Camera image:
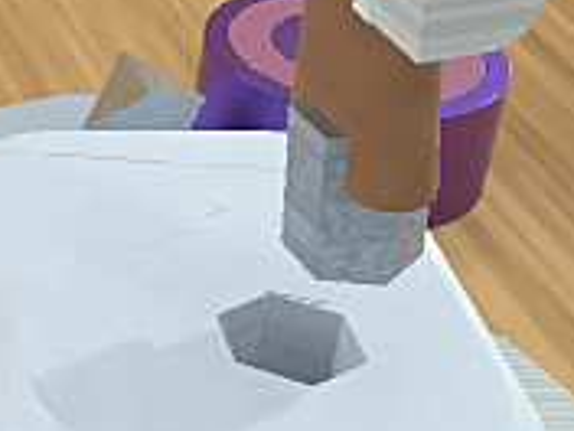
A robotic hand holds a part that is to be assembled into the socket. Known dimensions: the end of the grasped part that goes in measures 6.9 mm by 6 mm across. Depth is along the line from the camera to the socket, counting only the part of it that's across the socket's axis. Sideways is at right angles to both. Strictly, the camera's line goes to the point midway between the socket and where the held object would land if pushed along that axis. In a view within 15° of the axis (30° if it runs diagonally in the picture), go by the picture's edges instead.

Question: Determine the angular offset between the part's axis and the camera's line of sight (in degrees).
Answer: 56 degrees
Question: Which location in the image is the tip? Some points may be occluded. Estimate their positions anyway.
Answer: (351, 251)
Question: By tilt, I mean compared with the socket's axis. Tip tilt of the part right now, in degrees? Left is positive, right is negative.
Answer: -6°
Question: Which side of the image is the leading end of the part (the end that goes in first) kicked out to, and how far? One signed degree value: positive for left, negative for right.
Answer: -6°
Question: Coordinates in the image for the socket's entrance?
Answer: (290, 338)
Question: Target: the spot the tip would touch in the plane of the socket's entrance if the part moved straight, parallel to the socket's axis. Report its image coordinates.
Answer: (333, 328)
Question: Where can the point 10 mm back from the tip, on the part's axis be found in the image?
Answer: (366, 81)
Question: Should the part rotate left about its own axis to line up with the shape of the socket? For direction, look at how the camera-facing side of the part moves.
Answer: Yes
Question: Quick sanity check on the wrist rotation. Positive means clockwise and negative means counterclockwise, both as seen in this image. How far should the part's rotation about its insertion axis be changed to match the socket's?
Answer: 12°
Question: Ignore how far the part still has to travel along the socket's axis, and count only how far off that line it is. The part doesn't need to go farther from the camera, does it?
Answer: No, it doesn't.
